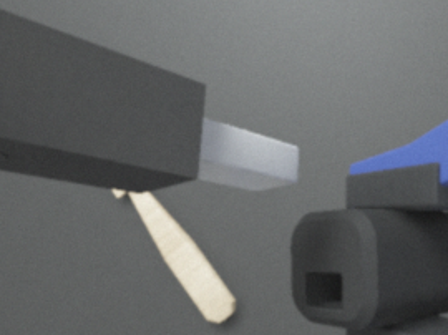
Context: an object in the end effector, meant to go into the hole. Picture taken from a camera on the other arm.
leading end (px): (277, 170)
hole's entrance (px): (322, 290)
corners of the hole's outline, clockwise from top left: (303, 271), (341, 273), (341, 311), (304, 305)
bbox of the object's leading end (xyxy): [257, 148, 299, 191]
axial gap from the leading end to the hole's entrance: 12.5 mm
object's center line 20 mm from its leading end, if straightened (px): (166, 161)
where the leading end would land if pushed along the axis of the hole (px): (332, 175)
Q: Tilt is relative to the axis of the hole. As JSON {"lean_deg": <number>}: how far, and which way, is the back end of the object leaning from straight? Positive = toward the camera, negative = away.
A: {"lean_deg": 6}
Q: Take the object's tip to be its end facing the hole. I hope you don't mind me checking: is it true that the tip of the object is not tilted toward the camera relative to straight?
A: Yes
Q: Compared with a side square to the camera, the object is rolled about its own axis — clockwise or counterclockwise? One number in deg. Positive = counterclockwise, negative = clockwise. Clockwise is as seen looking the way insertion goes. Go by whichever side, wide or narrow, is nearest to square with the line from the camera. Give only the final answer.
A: +18
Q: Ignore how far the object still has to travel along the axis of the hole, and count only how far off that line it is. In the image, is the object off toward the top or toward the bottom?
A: Top
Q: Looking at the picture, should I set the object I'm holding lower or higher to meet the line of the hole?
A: lower
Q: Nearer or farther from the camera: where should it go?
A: farther
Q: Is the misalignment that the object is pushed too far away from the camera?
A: No
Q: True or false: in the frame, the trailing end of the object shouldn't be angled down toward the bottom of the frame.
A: False
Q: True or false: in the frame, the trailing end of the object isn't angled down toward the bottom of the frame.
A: True
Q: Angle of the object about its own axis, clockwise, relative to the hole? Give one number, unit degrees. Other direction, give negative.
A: -3
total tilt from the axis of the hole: 9°
